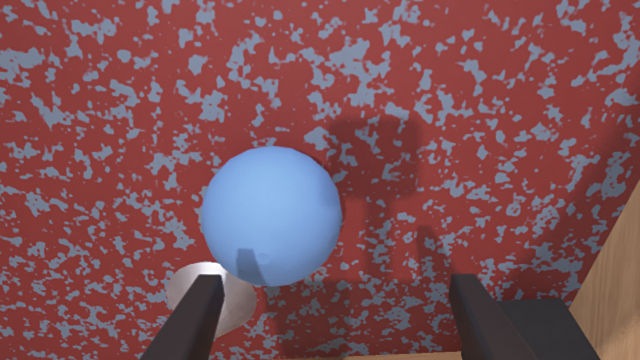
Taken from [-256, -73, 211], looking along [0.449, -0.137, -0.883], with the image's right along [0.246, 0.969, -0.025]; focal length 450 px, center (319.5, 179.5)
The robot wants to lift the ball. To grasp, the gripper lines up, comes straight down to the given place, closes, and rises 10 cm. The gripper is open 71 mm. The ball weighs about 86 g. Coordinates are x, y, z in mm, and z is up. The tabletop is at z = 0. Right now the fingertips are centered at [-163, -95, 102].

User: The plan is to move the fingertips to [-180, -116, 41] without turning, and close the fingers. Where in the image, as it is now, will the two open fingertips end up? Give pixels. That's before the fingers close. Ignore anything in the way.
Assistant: [193, 166] and [360, 165]

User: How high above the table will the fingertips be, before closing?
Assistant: 41 mm

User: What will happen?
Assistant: A finger catches its edge, and pushes it aside.
